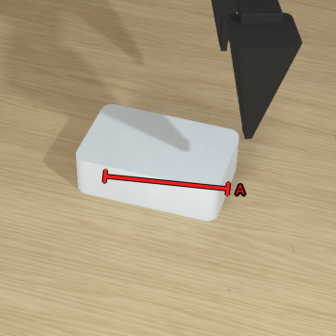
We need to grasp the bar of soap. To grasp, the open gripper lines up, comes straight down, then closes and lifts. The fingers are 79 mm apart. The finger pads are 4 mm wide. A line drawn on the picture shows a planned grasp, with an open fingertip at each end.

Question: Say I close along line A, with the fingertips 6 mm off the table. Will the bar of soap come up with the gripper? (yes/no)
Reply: no
